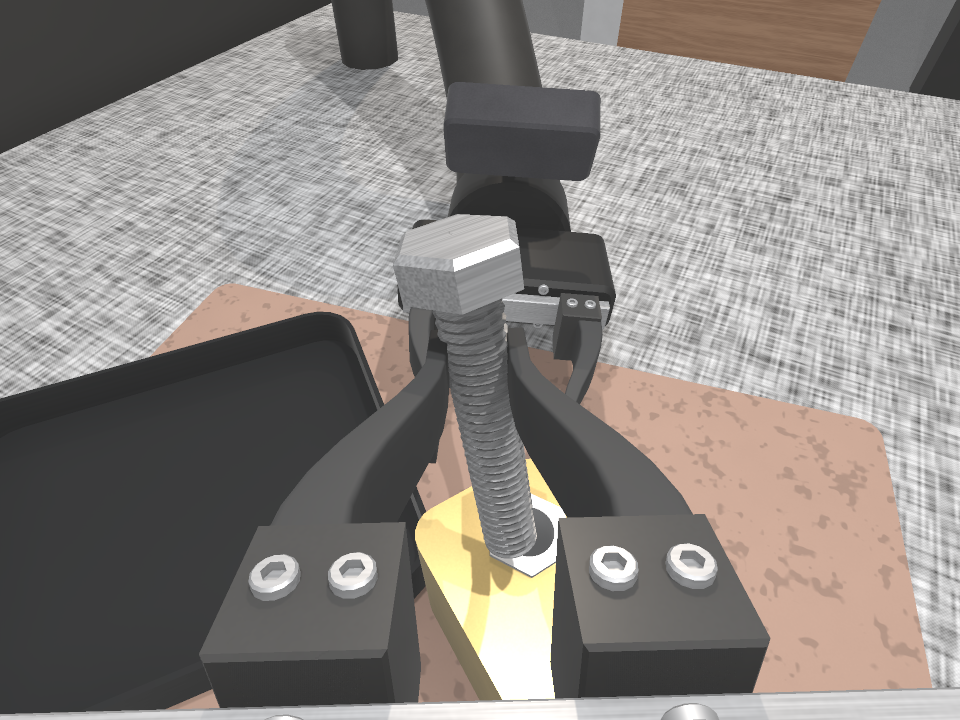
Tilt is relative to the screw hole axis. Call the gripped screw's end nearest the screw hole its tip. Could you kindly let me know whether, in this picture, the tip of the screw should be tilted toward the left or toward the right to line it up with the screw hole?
The tip should be tilted toward the left.

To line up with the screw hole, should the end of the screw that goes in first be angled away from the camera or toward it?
away

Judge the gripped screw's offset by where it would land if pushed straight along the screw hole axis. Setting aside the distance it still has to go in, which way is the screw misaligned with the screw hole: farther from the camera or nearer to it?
Nearer

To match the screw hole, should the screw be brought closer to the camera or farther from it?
Farther

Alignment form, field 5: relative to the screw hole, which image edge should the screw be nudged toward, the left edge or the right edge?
Right edge
